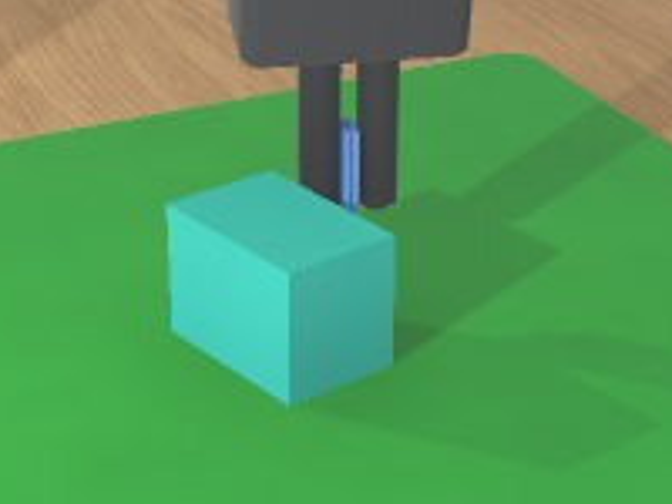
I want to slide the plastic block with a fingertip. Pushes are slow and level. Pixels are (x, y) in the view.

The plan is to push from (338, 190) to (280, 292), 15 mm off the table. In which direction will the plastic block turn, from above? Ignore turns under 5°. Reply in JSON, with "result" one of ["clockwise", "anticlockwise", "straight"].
{"result": "anticlockwise"}
